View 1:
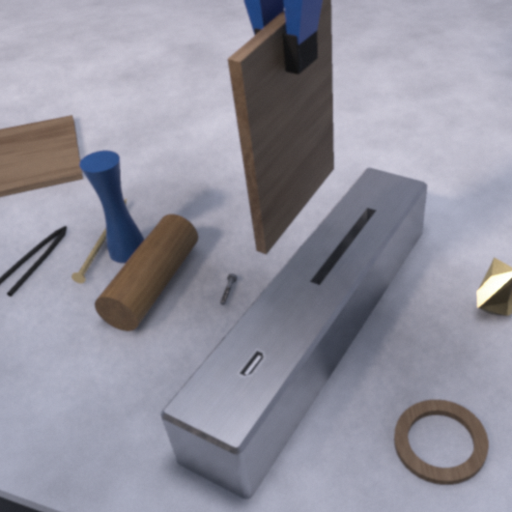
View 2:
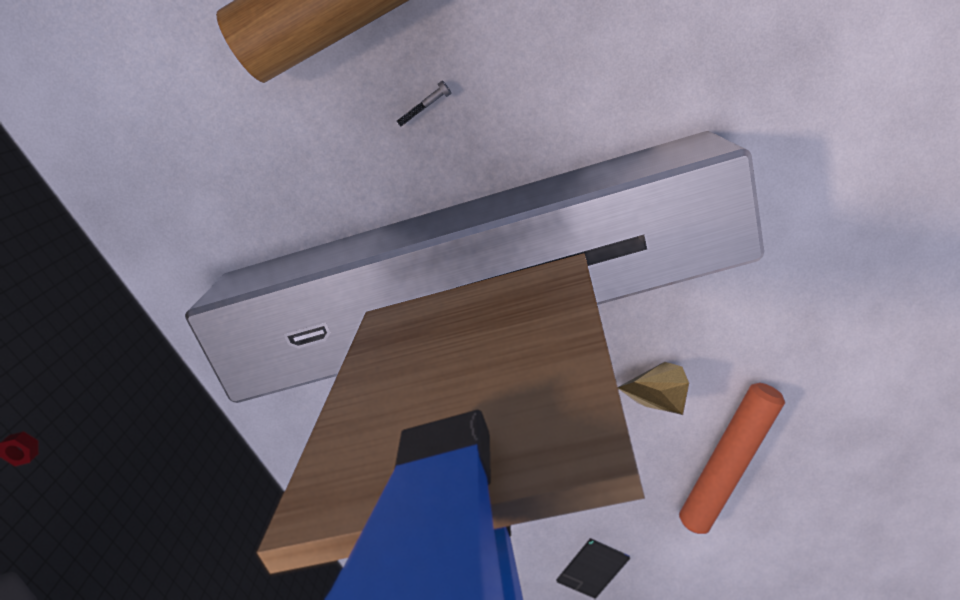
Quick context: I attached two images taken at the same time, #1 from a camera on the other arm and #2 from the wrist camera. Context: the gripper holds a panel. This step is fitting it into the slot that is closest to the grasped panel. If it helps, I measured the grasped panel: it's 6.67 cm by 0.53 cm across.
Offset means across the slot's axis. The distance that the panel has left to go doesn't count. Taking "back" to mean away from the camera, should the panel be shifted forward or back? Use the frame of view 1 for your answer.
back

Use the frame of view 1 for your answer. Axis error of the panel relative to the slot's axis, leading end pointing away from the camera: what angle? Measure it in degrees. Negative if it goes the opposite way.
4
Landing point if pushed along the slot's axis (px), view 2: [475, 251]
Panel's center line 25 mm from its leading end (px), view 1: [294, 165]
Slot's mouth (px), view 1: [345, 243]
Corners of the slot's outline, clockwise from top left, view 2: [455, 287], [644, 234], [647, 249], [460, 301]
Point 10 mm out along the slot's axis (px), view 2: [553, 279]

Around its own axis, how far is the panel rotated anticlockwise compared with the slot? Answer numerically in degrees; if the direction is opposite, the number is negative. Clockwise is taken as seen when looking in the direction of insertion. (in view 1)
1
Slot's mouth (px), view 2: [550, 268]
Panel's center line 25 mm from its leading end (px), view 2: [469, 332]
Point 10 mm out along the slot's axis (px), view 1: [345, 229]
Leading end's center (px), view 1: [297, 207]
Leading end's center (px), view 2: [474, 290]
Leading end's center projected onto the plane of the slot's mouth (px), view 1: [301, 262]
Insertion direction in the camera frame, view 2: [-0.01, -0.40, 0.92]

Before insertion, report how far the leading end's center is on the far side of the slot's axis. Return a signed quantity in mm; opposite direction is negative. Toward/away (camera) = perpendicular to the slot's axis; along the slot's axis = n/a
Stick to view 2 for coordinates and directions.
-10
